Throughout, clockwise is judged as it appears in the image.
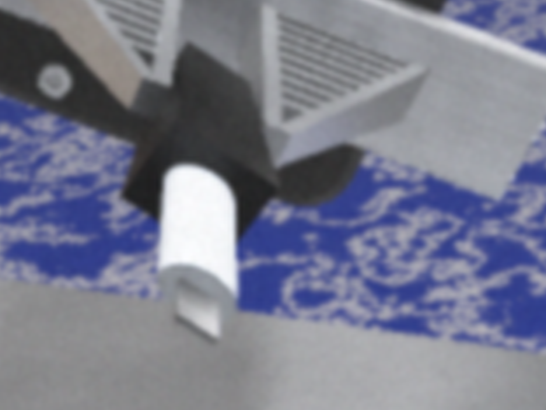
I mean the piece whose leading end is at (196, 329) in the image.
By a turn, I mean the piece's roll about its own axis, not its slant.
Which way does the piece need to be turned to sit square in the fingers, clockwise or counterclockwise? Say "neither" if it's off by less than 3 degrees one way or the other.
counterclockwise
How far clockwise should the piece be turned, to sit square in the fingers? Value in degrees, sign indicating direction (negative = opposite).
-12.0
